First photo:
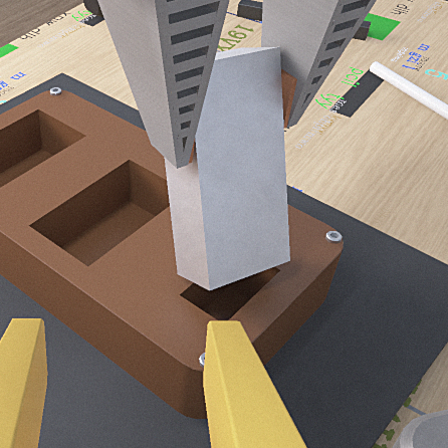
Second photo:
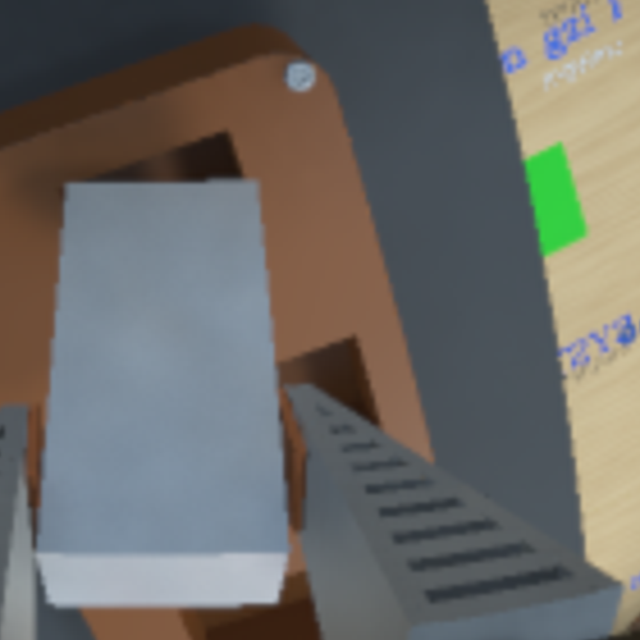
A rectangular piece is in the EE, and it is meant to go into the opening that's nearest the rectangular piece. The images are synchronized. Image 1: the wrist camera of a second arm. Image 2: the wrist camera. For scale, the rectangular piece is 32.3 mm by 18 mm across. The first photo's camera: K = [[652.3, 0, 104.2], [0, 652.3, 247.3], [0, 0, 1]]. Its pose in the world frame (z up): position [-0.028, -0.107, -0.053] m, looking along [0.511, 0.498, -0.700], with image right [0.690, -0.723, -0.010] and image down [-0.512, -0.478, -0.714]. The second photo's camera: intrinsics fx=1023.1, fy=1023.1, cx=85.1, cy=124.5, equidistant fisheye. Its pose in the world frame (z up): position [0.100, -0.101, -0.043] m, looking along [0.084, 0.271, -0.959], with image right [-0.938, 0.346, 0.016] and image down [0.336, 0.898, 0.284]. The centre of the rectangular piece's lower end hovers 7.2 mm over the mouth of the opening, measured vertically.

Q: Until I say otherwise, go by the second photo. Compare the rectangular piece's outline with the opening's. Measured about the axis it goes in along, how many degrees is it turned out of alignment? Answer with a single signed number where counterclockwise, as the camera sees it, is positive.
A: -17 degrees
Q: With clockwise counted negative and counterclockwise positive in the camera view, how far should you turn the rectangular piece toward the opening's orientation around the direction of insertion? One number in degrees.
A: +17°
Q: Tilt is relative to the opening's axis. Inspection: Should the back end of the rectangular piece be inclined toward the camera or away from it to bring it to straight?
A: The back end should be inclined 24° toward the camera.
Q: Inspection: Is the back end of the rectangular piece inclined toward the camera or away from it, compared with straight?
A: The back end is inclined 24° away from the camera.
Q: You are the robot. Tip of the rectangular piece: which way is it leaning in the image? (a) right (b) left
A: a
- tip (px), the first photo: [233, 267]
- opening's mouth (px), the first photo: [230, 282]
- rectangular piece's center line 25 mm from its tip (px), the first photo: [227, 194]
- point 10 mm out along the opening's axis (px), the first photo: [234, 261]
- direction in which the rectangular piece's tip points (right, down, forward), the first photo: [0.14, 0.93, 0.34]
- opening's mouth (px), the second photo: [159, 203]
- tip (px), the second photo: [162, 218]
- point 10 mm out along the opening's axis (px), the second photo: [163, 224]
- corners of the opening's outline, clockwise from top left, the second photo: [57, 189], [228, 128], [258, 217], [92, 275]
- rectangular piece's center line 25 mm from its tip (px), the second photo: [163, 333]
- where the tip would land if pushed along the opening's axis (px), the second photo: [159, 204]
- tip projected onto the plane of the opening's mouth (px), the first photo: [230, 282]
